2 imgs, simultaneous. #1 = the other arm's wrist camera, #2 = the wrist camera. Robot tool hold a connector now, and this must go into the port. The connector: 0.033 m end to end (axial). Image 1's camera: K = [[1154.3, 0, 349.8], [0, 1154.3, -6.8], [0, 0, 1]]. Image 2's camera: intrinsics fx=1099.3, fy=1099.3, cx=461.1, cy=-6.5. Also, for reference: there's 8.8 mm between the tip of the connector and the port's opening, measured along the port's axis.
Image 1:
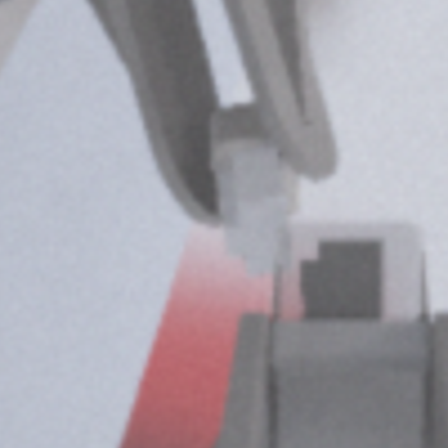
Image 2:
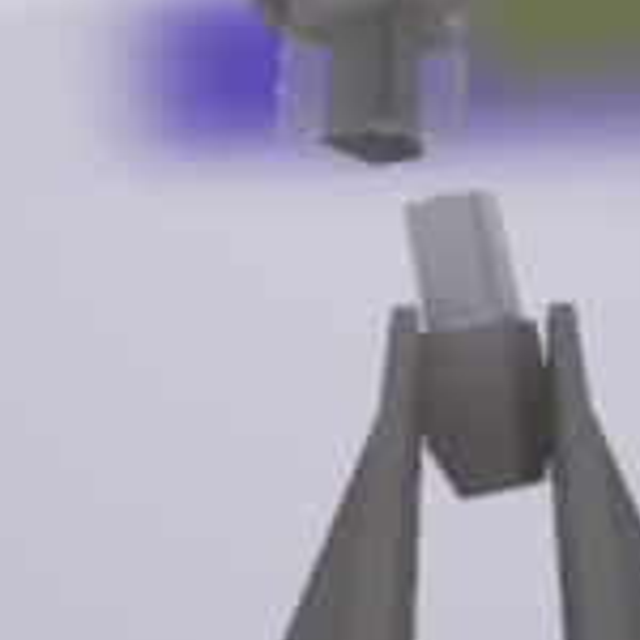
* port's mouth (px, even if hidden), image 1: (350, 281)
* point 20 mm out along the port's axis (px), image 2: (369, 305)
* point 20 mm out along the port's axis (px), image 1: (350, 187)
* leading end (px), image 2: (448, 203)
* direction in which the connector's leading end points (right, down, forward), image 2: [-0.19, -0.90, 0.40]
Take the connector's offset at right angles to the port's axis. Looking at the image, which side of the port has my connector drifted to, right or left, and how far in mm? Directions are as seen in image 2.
Right, 9.7 mm
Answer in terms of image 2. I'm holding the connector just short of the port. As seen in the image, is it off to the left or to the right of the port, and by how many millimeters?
To the right, 9.7 mm
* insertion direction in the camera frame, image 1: [0.00, 0.45, -0.89]
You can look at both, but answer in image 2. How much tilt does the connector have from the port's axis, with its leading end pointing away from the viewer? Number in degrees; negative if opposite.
0
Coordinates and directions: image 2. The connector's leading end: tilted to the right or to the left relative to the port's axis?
left
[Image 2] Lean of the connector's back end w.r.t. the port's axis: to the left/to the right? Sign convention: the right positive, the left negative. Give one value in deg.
10
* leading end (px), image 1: (266, 238)
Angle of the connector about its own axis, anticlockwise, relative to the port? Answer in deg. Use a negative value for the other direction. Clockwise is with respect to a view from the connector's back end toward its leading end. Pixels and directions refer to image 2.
-4
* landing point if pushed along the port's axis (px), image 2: (448, 135)
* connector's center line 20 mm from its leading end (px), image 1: (255, 166)
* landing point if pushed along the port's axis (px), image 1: (261, 282)
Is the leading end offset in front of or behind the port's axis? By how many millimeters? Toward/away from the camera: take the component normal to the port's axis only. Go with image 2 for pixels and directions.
6.0 mm in front
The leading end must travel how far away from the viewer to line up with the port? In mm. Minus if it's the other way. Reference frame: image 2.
6.0
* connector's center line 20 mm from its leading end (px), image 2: (480, 371)
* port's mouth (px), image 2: (373, 148)
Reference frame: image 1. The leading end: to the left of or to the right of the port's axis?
left
